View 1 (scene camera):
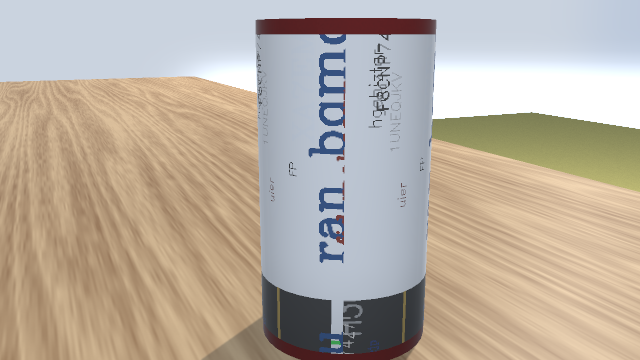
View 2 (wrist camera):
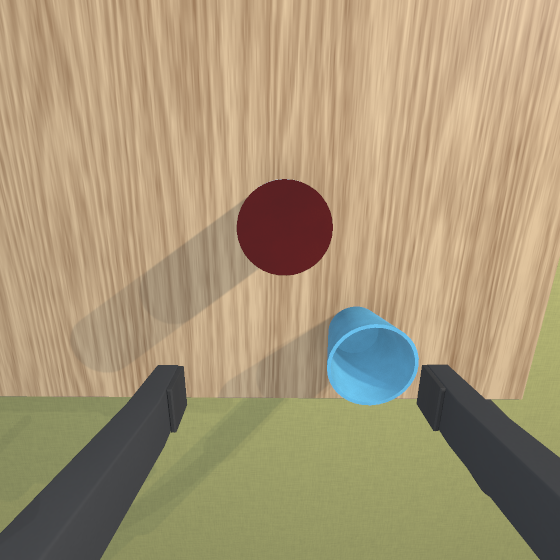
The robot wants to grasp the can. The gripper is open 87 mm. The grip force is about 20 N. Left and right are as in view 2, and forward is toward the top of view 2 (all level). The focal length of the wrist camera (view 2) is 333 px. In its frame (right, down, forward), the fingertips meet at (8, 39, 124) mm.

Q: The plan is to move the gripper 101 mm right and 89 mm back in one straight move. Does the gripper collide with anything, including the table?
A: No
